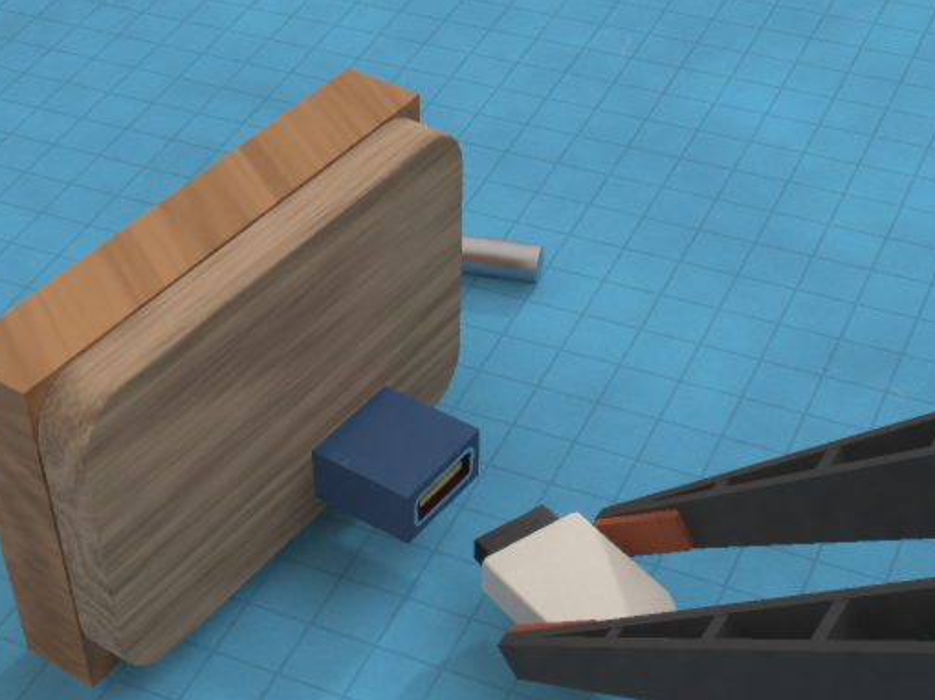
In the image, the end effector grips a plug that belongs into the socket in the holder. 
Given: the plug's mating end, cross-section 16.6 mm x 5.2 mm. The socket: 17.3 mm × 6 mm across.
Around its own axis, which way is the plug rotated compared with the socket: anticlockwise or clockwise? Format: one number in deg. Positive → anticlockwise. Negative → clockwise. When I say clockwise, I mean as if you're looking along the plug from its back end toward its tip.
0

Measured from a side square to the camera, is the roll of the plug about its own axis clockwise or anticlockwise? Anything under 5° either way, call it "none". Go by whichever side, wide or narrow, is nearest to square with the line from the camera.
clockwise

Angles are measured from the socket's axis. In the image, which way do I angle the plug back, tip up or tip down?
Tip down

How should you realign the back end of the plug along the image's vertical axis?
Tilt it up

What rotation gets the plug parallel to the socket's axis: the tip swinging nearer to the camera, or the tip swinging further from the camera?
nearer

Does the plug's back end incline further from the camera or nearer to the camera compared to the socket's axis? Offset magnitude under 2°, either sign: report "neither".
nearer

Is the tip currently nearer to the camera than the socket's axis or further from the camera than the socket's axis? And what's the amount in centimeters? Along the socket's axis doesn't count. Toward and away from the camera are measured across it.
0.25 cm further
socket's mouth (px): (444, 486)
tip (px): (508, 530)
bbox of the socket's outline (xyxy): [417, 449, 470, 523]
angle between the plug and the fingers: 40°
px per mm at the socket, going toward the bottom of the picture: 5.3
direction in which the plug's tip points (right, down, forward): [-0.55, -0.60, 0.58]
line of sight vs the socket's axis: 65°
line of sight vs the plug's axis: 56°
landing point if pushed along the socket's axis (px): (443, 499)
